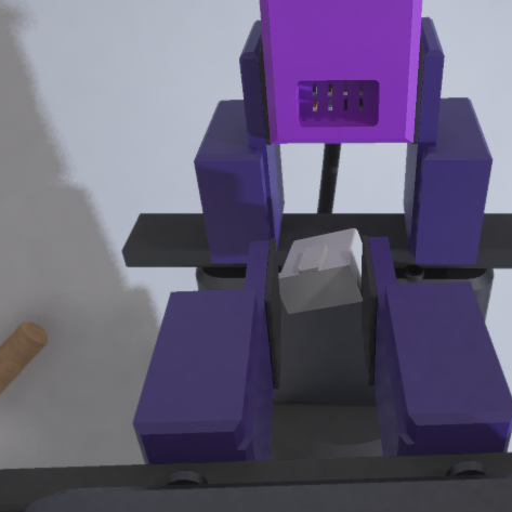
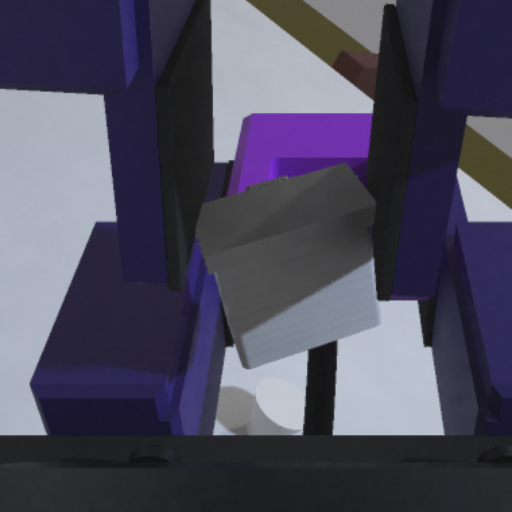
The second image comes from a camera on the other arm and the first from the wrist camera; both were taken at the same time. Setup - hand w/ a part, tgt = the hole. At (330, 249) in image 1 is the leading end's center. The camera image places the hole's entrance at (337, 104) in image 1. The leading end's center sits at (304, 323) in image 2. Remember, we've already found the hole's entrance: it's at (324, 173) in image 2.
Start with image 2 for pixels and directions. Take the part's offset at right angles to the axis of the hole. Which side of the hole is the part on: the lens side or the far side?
the lens side
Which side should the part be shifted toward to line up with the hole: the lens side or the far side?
the far side
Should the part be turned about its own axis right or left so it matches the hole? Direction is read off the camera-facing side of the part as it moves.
Left
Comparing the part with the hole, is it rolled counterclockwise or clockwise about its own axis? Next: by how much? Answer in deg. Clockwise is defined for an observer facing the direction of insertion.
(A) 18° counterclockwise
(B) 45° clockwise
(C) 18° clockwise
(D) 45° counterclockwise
A
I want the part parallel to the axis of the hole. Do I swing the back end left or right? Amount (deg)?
8° right
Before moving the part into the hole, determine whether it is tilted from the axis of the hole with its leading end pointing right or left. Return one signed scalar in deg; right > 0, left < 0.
8
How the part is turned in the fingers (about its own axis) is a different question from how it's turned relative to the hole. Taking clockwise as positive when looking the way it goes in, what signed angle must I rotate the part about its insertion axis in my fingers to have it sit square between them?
18°
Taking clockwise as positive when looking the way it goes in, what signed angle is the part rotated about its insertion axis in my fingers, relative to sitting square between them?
-18°
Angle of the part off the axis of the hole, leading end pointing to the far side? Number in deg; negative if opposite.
-1
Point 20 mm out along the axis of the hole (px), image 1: (335, 148)
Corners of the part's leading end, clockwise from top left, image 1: (292, 240), (356, 226), (368, 259), (305, 271)
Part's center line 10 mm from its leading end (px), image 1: (322, 276)
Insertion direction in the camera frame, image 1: [0.04, -0.57, 0.82]
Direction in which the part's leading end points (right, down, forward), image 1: [0.18, -0.56, 0.81]
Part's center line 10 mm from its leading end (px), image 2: (288, 246)
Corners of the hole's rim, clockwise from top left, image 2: (271, 157), (377, 157), (381, 190), (267, 190)
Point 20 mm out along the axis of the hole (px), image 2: (323, 40)
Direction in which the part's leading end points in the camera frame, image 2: [0.14, 0.84, 0.52]
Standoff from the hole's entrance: 0.0013 m
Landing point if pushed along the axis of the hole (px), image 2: (304, 332)
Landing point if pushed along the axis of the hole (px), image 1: (330, 246)
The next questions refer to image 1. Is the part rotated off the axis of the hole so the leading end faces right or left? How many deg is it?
8° right
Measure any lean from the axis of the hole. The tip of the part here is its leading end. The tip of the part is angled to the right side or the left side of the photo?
It is angled to the right side.
